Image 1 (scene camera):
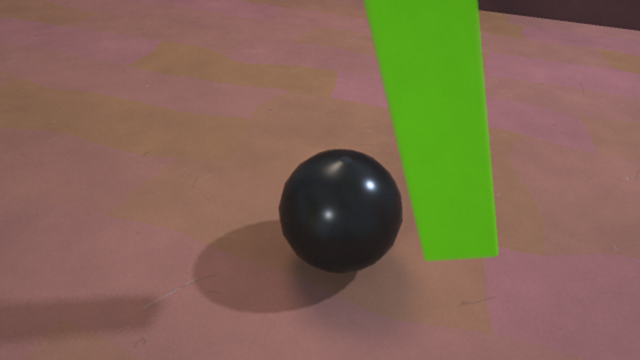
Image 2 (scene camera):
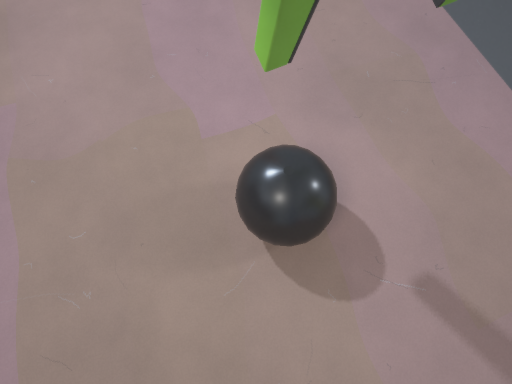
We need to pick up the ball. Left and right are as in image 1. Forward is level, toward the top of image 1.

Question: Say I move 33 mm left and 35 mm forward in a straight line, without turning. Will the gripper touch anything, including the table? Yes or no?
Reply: No
